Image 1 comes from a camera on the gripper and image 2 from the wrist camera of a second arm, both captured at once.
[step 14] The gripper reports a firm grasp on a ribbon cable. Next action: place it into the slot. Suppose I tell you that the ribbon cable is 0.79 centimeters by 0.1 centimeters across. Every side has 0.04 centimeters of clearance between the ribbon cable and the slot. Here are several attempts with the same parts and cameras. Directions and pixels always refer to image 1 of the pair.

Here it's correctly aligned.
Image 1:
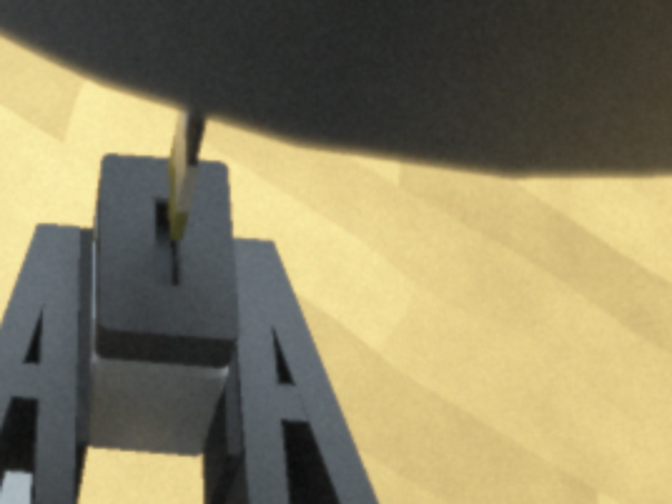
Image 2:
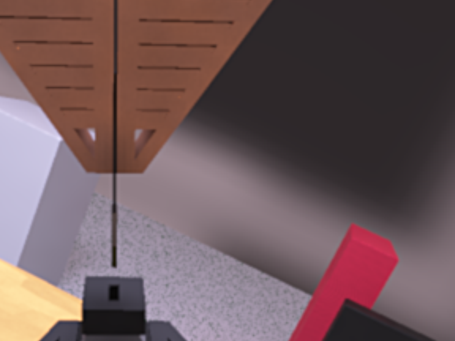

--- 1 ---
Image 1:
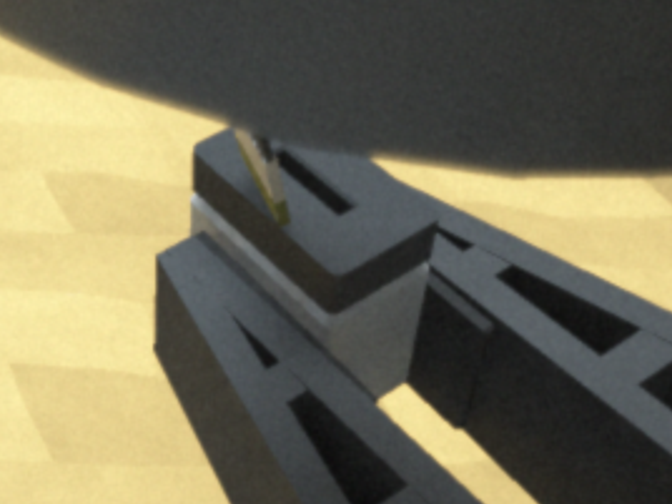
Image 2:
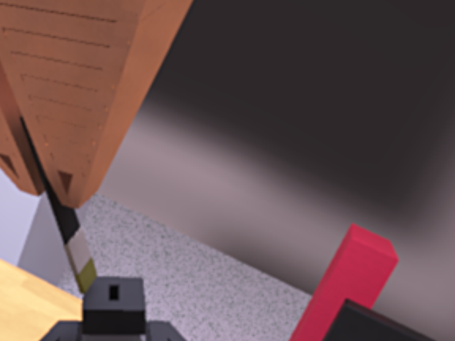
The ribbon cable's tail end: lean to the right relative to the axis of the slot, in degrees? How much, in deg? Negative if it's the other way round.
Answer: -9
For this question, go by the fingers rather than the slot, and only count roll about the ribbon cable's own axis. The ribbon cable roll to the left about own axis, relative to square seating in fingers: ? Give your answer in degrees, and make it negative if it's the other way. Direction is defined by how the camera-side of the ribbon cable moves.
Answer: -21
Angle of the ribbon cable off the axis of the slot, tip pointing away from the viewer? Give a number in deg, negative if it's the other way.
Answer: 15
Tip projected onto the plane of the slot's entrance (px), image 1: (264, 199)
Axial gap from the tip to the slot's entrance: 1.3 mm

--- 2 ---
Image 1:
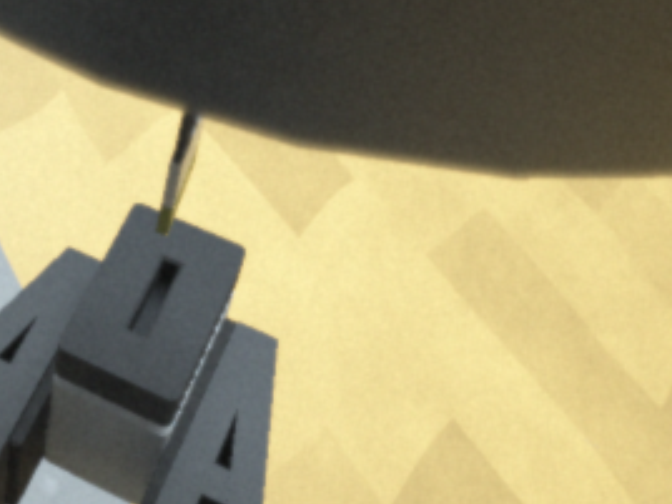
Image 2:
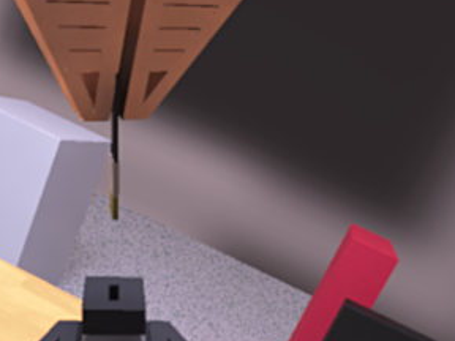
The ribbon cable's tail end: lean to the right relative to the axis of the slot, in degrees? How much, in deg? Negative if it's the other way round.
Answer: 0
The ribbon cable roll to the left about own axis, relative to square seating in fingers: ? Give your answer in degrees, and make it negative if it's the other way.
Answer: 18
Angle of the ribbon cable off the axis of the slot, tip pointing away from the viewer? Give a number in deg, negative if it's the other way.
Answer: 2
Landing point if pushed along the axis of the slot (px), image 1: (154, 294)
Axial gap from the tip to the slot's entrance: 15.0 mm

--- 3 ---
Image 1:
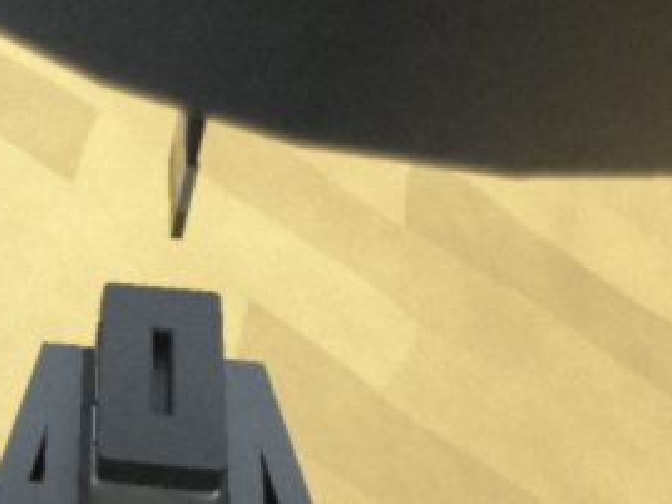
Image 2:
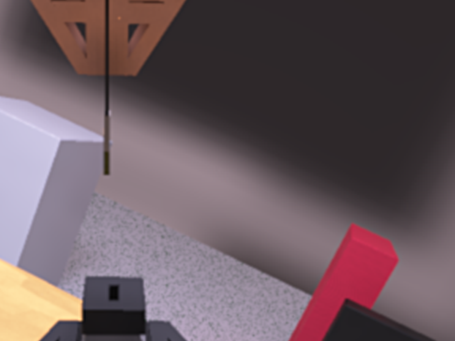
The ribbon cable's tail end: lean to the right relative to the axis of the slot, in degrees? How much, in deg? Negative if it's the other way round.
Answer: 0
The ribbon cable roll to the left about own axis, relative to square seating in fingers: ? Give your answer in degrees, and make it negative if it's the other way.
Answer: 0
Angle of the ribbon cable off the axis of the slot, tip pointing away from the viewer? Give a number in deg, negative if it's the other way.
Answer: 0
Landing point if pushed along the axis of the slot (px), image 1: (146, 331)
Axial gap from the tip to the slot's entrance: 21.9 mm

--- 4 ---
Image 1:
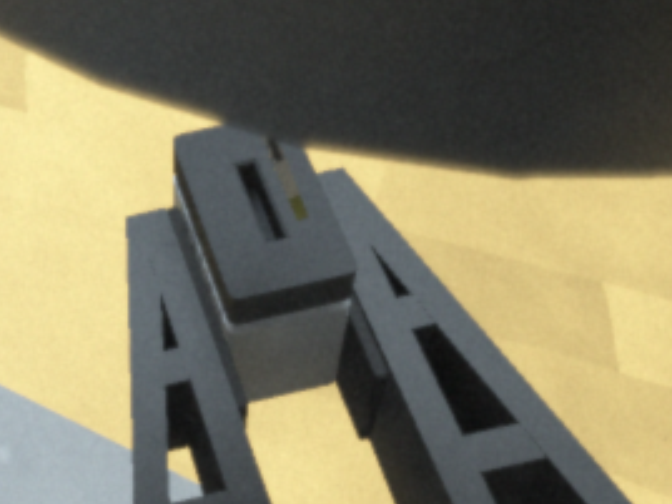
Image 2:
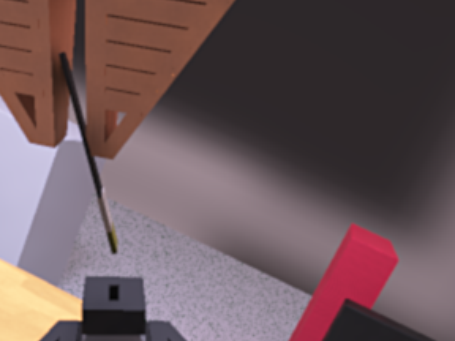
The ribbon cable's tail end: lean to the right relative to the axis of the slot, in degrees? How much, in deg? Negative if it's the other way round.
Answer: -13
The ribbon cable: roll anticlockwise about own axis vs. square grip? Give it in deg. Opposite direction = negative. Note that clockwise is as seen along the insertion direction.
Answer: 16
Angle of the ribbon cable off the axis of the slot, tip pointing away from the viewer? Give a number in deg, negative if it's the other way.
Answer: 7
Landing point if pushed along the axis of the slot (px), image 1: (280, 243)
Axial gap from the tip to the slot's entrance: 10.2 mm

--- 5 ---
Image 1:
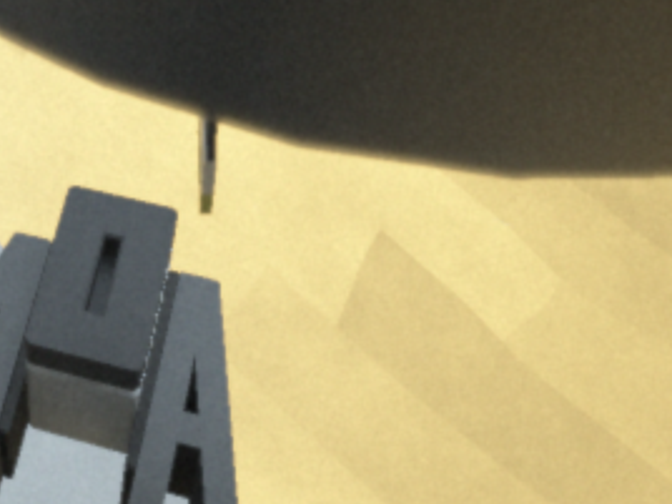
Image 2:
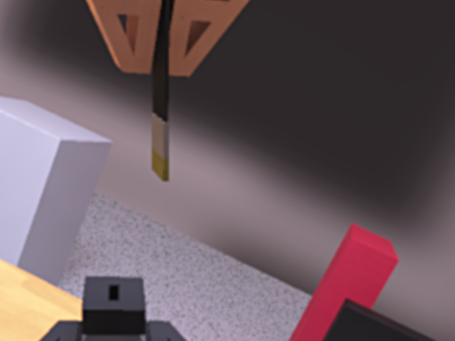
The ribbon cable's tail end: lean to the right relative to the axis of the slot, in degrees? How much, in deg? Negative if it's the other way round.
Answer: -3
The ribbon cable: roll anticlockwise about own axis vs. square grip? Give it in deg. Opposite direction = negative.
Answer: 1
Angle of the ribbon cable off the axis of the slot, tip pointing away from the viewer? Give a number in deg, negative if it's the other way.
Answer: 6
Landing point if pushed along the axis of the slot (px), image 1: (183, 288)
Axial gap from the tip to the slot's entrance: 22.0 mm
